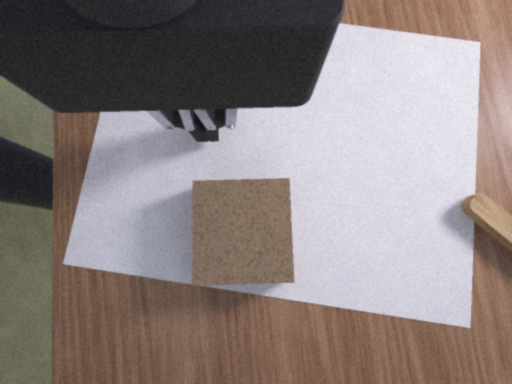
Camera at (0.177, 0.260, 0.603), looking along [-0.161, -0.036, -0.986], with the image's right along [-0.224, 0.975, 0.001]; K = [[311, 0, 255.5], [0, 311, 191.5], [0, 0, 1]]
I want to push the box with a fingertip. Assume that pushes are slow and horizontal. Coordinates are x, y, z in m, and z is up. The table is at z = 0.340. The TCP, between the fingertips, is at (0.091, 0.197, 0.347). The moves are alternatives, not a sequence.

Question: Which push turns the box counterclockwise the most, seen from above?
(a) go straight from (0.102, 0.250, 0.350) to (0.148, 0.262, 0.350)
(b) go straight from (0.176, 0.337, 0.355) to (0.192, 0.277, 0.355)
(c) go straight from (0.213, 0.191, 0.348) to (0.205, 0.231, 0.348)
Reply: (c)

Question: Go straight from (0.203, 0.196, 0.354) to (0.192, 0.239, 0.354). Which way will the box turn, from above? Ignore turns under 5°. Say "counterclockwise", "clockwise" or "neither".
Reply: counterclockwise

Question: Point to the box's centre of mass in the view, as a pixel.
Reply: (242, 231)

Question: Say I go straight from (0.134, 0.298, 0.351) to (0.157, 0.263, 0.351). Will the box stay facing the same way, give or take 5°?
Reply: Yes.

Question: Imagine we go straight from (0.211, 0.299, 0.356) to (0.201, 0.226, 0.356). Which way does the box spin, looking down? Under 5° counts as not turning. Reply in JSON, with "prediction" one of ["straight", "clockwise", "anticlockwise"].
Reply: {"prediction": "clockwise"}

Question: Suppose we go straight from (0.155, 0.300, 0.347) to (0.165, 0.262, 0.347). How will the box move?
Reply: It slides along with almost no turn.

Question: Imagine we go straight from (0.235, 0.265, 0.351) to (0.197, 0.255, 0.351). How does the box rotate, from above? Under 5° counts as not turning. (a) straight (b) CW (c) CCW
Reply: a

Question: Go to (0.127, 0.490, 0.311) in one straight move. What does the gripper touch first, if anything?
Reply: The table

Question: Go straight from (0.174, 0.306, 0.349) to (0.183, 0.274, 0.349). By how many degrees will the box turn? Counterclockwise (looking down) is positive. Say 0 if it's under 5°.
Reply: -8
